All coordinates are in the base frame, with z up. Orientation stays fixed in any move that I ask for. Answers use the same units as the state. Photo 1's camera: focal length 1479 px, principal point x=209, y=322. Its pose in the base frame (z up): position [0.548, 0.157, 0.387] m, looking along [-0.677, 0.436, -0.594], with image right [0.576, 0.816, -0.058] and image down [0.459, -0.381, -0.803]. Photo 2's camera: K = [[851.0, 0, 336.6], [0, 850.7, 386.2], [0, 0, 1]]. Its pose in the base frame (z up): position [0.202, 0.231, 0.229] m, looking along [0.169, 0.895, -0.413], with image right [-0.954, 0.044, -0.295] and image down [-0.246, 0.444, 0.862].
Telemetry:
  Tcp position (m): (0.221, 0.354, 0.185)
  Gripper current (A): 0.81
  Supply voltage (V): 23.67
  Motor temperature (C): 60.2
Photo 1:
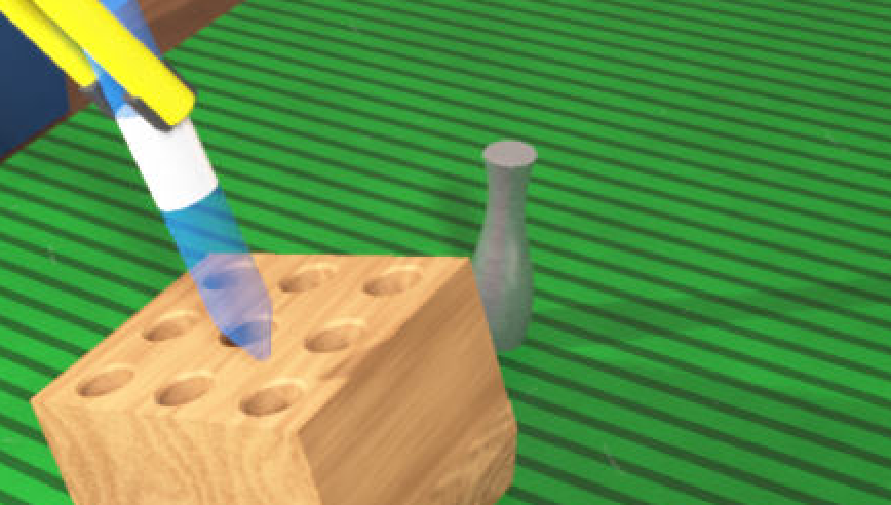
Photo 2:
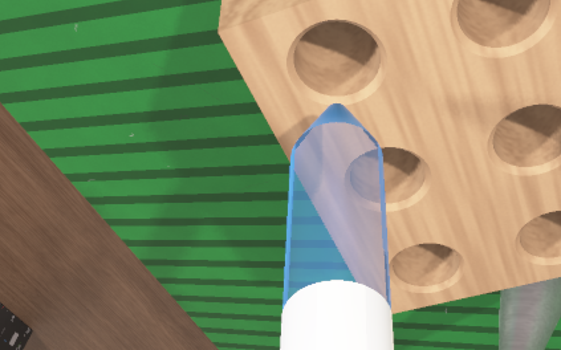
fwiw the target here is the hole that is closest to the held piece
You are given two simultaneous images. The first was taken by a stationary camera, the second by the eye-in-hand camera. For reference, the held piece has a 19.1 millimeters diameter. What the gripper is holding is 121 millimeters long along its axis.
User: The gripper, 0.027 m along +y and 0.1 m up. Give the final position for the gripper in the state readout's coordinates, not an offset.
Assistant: (0.221, 0.381, 0.285)
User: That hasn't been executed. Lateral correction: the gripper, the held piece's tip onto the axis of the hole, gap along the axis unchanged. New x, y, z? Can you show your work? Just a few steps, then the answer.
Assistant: Now at (0.221, 0.354, 0.185)
Move by (0.000, -0.002, 0.000)
x: 0.221 + 0.000 = 0.221
y: 0.354 - 0.002 = 0.352
z: 0.185 + 0.000 = 0.185
Answer: (0.221, 0.352, 0.185)
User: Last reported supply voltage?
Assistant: 23.67 V
